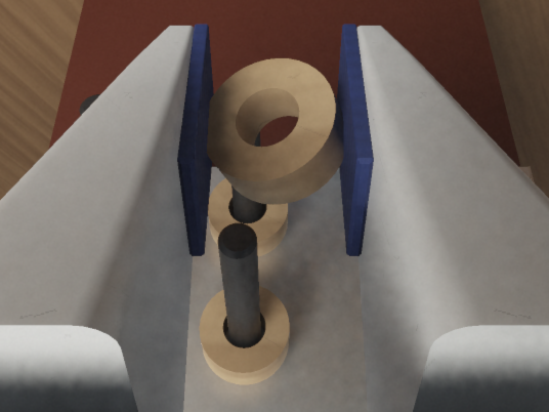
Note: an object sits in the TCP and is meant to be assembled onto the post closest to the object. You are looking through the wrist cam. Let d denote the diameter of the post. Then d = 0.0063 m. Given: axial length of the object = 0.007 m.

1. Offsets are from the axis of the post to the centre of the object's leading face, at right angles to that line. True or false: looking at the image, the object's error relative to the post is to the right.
True

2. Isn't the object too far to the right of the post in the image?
Yes

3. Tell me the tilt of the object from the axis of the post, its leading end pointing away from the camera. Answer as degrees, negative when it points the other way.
+5

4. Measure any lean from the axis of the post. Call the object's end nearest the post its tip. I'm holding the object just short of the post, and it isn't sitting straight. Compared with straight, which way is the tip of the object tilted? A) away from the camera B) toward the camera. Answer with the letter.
A

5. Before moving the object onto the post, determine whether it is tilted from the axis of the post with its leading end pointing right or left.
Right

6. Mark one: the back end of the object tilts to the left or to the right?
left

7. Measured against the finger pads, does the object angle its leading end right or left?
Right
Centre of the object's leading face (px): (283, 143)
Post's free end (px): (237, 238)
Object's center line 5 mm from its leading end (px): (272, 125)
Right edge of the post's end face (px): (251, 237)
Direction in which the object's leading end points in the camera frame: [0.30, 0.55, 0.78]
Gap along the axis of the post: 25.7 mm
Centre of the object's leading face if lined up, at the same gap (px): (229, 145)
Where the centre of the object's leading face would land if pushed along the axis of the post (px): (282, 236)
